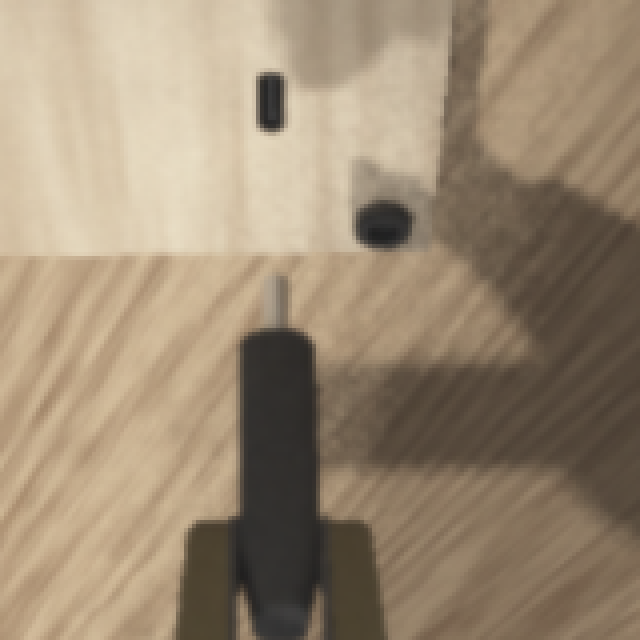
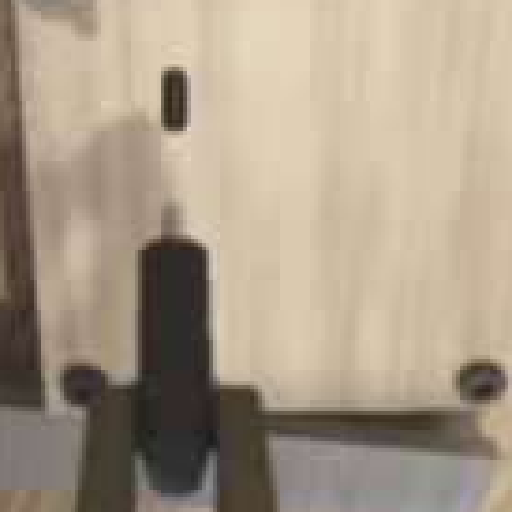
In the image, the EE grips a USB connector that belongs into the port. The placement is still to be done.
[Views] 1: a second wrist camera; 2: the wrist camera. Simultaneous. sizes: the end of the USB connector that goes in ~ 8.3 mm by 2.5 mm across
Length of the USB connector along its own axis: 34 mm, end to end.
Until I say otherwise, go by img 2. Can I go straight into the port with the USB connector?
Yes. It's lined up and straight, so push it straight in.

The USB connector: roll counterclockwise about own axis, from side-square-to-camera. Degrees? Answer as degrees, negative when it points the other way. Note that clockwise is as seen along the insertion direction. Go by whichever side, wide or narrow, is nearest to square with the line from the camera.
0
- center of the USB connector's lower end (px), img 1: (276, 299)
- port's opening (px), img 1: (271, 103)
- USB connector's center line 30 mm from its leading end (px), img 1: (279, 582)
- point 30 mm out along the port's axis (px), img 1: (273, 342)
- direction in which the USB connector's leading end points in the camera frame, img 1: [-0.02, -0.83, 0.55]
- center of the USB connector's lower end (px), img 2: (173, 233)
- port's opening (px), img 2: (174, 100)
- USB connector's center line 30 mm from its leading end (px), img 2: (175, 437)
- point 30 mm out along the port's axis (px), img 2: (176, 262)
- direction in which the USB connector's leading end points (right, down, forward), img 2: [-0.01, -0.64, 0.77]
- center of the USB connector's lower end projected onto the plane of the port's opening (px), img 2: (172, 100)
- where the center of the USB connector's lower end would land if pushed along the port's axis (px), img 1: (273, 102)

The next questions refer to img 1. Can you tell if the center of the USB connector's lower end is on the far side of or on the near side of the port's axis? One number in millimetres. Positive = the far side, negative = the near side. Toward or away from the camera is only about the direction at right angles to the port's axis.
0.0
